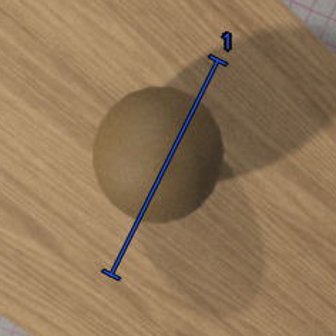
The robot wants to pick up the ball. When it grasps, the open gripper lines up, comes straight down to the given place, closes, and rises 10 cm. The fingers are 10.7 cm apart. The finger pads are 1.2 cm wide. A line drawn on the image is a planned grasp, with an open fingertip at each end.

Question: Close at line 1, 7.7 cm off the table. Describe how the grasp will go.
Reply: The fingers miss it, and close on air.
